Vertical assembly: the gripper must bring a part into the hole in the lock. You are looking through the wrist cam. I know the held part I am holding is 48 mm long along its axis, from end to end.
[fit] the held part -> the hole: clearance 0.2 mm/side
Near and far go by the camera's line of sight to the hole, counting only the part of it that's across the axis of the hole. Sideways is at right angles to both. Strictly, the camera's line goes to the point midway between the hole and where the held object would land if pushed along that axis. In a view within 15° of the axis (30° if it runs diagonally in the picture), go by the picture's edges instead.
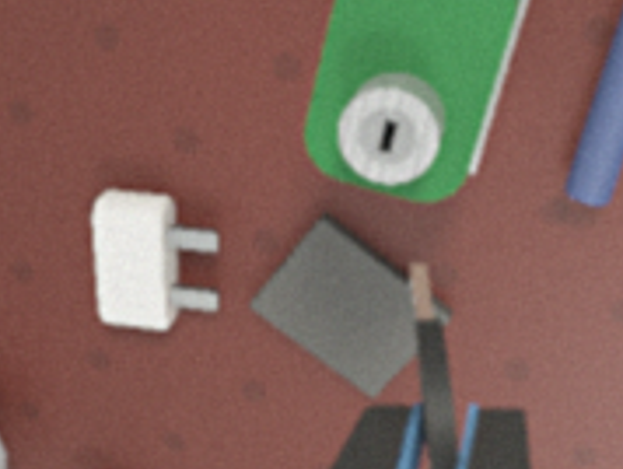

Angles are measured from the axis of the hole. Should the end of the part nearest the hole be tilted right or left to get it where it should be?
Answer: right
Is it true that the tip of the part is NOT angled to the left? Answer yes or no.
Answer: no
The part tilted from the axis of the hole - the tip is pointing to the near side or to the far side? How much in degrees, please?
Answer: 0 deg
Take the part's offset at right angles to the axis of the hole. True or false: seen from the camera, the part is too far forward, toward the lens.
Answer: True
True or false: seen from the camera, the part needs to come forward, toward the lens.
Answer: False
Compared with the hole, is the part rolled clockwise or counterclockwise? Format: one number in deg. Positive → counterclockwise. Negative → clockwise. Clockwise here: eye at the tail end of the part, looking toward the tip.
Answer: 17
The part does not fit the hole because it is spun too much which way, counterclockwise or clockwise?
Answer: counterclockwise
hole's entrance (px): (388, 136)
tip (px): (418, 273)
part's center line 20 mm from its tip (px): (428, 351)
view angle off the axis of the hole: 22 deg
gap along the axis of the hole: 72.6 mm
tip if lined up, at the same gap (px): (309, 301)
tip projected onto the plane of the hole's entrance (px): (468, 114)
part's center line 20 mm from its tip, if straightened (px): (397, 341)
